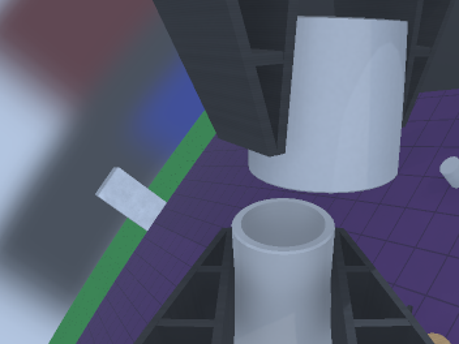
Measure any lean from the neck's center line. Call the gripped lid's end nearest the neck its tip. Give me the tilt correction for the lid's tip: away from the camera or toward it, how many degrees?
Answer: Away from the camera, 7°
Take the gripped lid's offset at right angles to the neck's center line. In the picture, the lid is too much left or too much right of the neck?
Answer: Too much right
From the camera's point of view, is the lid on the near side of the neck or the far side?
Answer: The near side.
